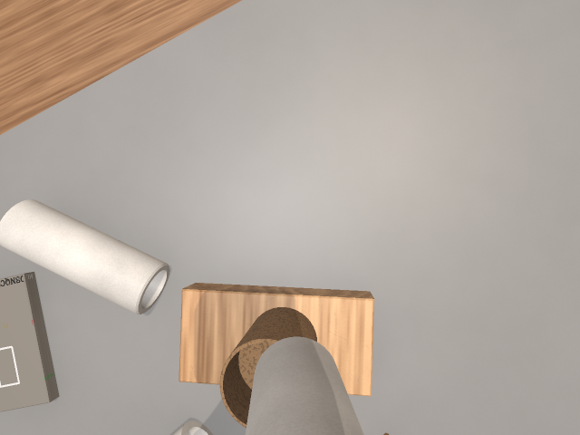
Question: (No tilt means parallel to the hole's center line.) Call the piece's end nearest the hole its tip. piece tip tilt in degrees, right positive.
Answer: -7
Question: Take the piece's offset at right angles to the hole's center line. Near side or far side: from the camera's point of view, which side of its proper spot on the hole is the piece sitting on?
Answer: Near side
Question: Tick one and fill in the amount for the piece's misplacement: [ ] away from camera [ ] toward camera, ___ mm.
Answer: Toward camera, 7.5 mm
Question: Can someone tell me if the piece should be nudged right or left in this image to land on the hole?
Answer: It should be nudged left.
